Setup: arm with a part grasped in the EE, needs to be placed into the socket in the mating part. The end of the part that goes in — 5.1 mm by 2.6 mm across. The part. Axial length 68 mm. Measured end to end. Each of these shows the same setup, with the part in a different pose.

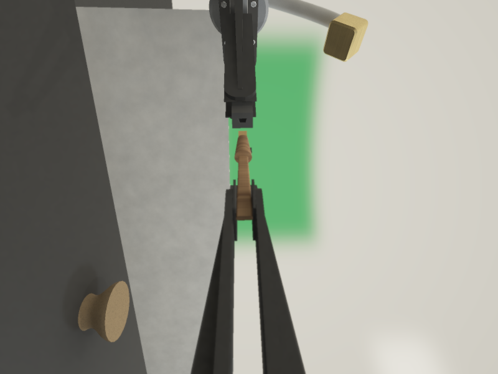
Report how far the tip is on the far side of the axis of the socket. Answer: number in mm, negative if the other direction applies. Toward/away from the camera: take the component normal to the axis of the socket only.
0.0

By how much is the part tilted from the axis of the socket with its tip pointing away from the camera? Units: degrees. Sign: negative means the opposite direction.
0.0
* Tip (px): [242, 132]
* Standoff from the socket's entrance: 14.6 mm

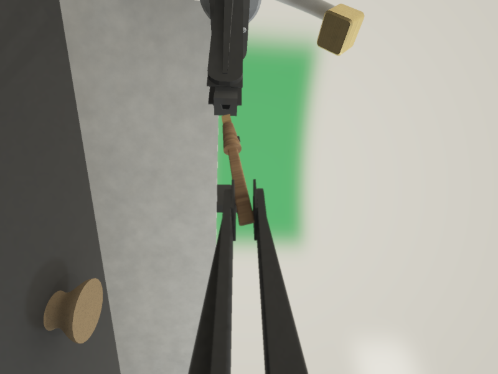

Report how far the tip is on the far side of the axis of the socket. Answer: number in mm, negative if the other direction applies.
0.9

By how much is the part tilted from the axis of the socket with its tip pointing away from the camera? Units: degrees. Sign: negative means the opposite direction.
-12.4
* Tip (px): [226, 116]
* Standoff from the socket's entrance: 9.7 mm

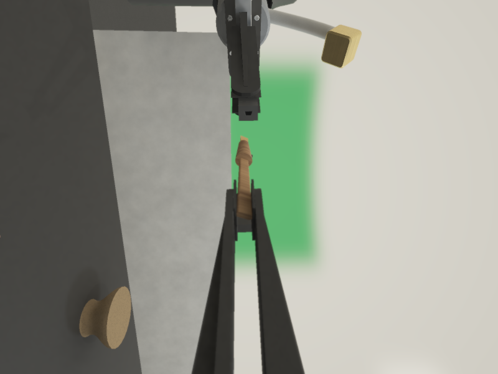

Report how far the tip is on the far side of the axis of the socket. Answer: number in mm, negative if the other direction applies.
3.5

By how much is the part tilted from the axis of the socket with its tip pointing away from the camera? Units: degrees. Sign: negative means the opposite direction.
0.0
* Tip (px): [243, 138]
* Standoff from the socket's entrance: 30.3 mm

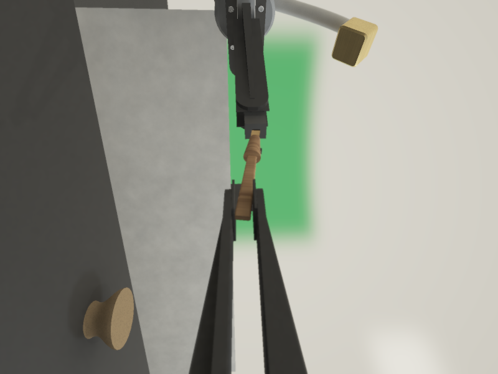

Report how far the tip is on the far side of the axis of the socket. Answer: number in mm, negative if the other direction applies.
-3.8

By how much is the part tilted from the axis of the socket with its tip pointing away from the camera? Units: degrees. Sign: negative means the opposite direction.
1.2
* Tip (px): [255, 132]
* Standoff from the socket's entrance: 7.0 mm

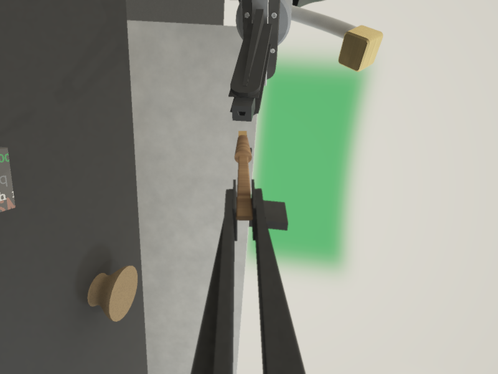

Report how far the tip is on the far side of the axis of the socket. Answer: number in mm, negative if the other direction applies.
-2.6

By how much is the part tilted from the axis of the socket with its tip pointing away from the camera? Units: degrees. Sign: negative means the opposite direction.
-0.5
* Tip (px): [242, 132]
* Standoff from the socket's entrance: 29.3 mm

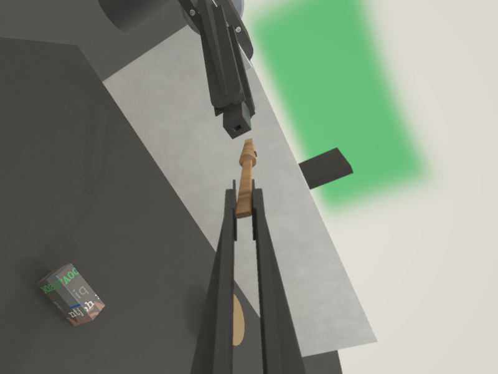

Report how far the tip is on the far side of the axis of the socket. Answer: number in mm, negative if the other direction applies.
8.5

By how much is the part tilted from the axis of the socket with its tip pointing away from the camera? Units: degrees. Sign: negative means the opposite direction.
9.6
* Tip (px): [249, 140]
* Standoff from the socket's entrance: 1.9 mm

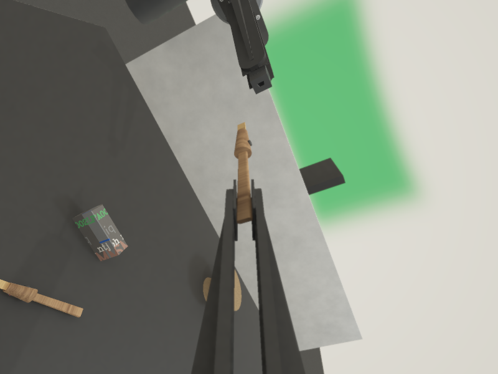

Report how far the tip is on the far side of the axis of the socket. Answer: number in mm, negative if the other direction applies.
-2.2

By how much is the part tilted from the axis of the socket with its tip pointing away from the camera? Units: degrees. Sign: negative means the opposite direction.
-4.6
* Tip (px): [242, 125]
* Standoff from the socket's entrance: 58.5 mm

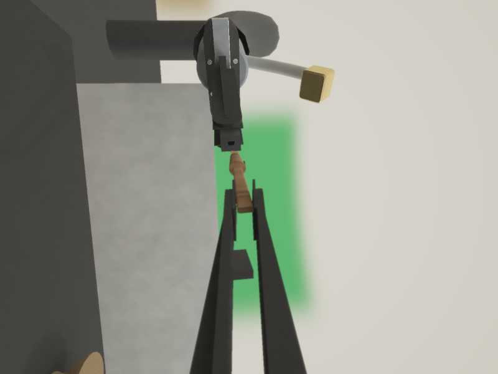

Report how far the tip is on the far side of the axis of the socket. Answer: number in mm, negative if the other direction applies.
2.1

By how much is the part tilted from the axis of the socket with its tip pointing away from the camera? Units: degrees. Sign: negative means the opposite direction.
0.7
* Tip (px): [234, 153]
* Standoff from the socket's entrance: 12.8 mm
